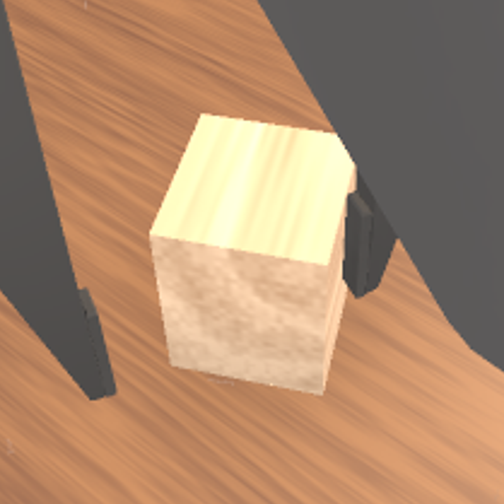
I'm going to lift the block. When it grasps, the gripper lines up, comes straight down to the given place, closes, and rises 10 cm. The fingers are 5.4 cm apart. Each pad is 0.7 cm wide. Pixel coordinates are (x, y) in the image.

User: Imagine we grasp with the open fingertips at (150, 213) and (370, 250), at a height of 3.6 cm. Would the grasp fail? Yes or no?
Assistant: No
